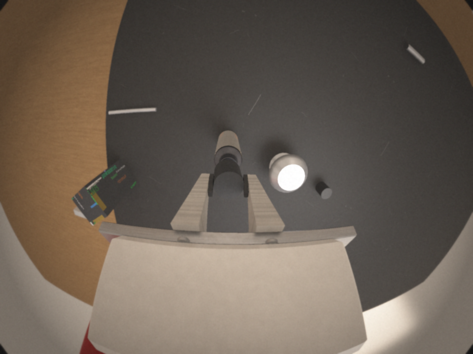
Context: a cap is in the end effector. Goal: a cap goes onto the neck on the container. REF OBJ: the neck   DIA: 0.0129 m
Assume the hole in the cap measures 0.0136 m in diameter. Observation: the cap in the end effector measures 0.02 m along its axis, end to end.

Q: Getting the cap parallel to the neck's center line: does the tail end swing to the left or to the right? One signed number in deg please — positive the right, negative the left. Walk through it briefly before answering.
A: Leading end at (227, 171)
10 mm back along its center line: (228, 178)
If it were straight, that would be at (227, 178)
The difference has a component of 0.8 px to the right
At about 1.67 px/mm, that's 0.8 / 1.67 = 0.5 mm
Its tail end leans asin(0.5 / 10) = 3° that way, so its leading end points to the left
=> -3
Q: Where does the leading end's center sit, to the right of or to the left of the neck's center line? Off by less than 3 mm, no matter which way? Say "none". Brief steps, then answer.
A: Leading end at (227, 171), neck at (228, 166)
Gap along the axis ≈ 8.9 mm
Pushed straight on, it lands at (227, 166)
Its miss has a component of 1.0 px to the left
Scale that way ≈ 1.44 px/mm
Offset = 1.0 / 1.44 = 0.7 mm
=> none
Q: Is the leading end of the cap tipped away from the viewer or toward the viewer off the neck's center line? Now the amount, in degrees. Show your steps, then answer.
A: If it were straight, the cap would be seen about 23° from end-on
It's seen about 23° from end-on
Its tail end leans 23 - 23 = 0°
=> 0 deg
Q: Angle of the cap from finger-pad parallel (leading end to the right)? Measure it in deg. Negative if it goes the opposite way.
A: -4
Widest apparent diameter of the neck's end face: 18 px
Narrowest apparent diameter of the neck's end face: 17 px
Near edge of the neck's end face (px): (228, 157)
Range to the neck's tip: 12.5 cm
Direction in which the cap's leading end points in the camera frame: [-0.09, -0.42, 0.90]
